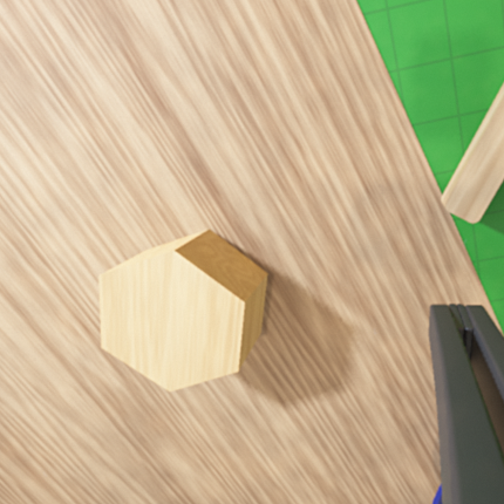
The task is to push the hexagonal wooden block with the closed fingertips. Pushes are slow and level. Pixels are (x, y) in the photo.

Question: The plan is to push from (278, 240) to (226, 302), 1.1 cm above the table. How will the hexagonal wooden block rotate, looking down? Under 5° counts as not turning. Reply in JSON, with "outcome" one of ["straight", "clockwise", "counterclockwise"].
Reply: {"outcome": "clockwise"}
